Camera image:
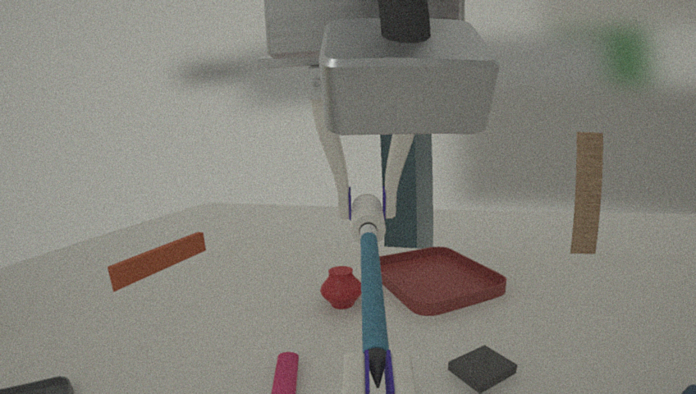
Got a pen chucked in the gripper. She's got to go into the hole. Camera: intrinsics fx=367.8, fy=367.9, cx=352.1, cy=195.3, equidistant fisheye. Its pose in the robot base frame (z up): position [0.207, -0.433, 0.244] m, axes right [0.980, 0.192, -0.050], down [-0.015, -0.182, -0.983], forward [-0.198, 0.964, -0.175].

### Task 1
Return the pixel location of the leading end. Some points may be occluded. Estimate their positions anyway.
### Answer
(368, 230)
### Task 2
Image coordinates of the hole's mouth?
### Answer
(368, 230)
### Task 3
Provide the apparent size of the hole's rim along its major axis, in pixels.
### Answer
17
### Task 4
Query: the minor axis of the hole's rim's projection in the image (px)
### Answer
15
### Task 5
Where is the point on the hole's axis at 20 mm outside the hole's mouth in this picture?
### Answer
(369, 247)
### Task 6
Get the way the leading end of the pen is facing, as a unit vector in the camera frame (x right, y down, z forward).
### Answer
[0.01, -0.34, 0.94]
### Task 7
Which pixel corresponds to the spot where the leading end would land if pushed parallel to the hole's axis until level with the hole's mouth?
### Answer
(368, 230)
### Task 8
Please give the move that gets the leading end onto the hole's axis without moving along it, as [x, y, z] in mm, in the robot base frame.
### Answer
[0.0, 0.0, 0.0]
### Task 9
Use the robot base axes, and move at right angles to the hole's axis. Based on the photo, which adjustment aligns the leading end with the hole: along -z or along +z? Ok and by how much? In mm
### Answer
0 mm
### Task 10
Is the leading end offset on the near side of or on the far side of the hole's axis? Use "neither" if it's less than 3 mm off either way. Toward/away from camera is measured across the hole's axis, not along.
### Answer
neither
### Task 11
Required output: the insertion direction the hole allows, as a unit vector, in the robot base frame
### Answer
[-0.17, 0.97, 0.17]
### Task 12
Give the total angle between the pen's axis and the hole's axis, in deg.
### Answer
0
